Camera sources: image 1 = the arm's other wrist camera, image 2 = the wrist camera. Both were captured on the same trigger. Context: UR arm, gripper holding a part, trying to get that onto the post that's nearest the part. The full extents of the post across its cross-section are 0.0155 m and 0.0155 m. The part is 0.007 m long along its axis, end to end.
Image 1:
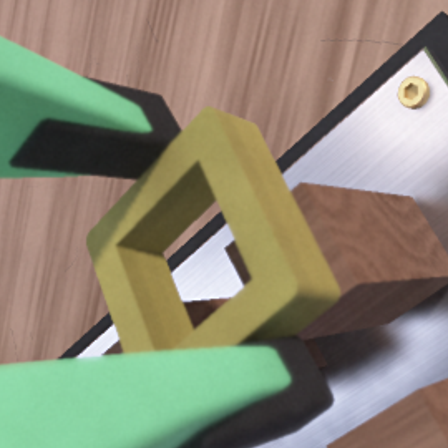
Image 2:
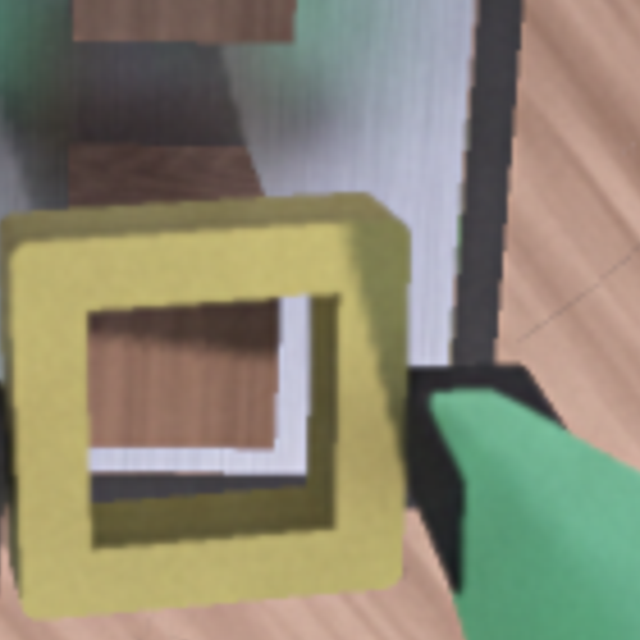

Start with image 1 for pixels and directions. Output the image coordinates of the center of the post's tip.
(287, 264)

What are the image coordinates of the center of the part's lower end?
(225, 267)

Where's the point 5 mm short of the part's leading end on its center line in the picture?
(194, 263)

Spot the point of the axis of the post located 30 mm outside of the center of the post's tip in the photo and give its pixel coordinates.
(106, 271)

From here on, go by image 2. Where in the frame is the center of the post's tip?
(173, 348)

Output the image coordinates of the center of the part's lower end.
(190, 383)

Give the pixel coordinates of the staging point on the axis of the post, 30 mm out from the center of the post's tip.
(198, 509)

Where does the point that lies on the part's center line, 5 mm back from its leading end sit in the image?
(206, 409)

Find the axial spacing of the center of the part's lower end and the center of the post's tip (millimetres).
10.9

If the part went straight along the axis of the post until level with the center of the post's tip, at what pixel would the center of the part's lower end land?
(181, 333)

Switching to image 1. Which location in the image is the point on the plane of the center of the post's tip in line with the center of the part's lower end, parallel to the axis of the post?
(279, 265)

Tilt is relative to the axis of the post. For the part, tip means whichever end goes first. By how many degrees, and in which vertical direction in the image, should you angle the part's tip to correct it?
7.5° up

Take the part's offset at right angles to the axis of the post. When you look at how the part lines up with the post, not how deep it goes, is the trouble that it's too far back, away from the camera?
Yes

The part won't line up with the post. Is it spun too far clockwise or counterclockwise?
It's spun 2.3° too far counterclockwise.

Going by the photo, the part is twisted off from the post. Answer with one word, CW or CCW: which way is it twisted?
CCW

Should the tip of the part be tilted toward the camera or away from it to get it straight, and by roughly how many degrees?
Away from the camera, 4.0°

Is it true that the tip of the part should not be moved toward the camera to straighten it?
Yes

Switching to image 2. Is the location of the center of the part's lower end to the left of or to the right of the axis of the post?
right

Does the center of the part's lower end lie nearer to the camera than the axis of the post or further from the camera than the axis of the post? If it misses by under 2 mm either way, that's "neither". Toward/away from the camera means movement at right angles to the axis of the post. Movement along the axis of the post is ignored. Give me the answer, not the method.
neither

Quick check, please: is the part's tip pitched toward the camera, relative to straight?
Yes
